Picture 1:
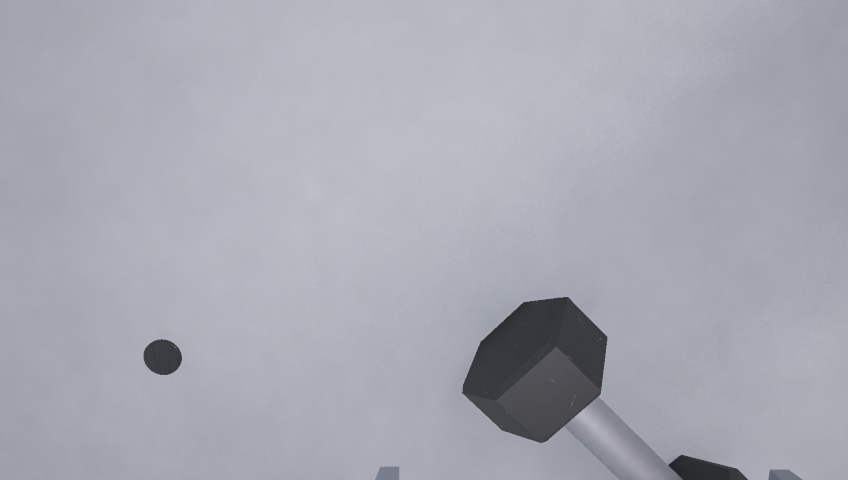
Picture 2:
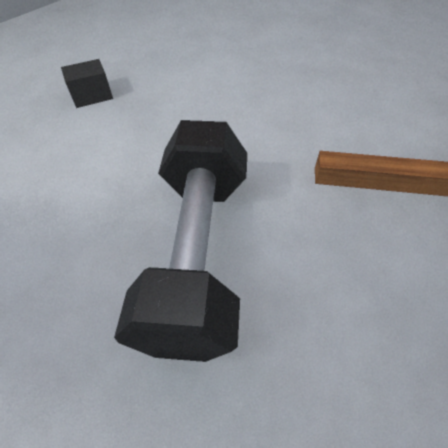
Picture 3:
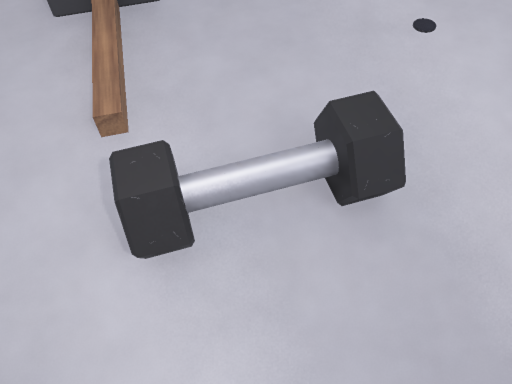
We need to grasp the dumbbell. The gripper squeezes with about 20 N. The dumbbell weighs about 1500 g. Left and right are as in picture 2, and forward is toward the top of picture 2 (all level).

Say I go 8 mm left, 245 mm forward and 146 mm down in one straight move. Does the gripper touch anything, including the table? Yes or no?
Yes
